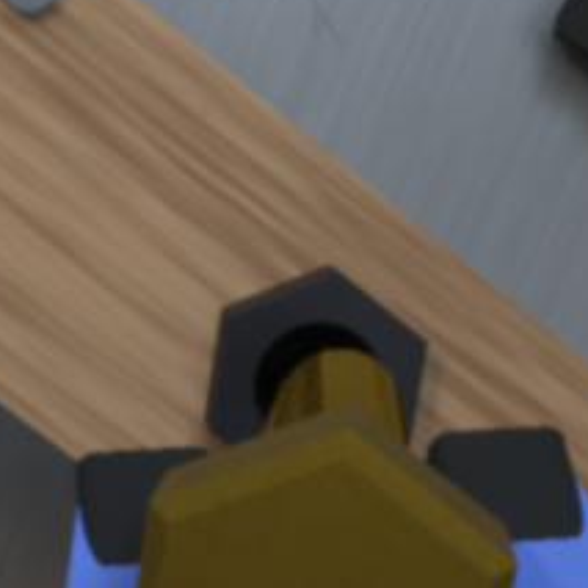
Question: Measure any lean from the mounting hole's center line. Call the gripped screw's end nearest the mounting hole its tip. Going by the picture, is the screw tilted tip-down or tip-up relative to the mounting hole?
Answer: tip-down
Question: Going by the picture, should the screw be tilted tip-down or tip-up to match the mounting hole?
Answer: tip-up
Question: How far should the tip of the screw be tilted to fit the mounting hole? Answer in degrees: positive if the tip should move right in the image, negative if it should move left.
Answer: -10°
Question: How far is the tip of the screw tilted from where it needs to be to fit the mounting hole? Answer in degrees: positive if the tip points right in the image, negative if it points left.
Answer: +10°
